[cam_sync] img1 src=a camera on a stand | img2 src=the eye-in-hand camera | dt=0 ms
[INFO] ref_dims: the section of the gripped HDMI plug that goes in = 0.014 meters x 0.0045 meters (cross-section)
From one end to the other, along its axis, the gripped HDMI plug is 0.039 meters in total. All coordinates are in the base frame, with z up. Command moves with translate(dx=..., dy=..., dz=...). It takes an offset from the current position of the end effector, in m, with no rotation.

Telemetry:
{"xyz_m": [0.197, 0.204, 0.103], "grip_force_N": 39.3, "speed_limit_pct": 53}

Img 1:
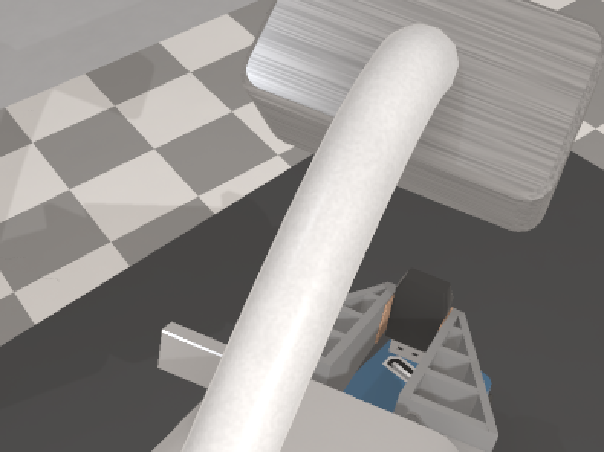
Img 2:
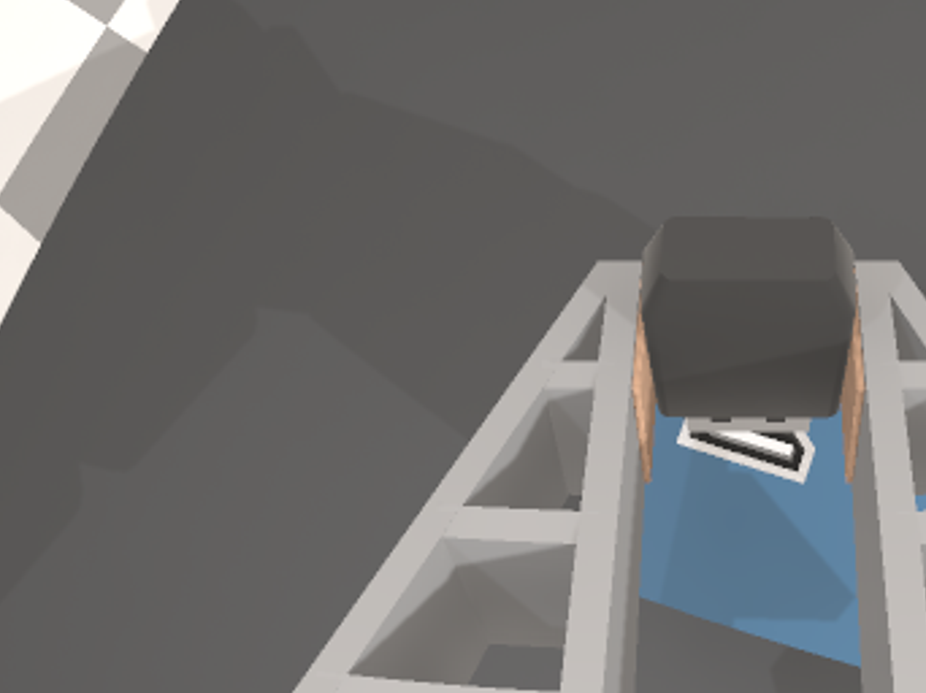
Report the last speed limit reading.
53%

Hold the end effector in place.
translate(dx=0.000, dy=0.000, dz=0.000)
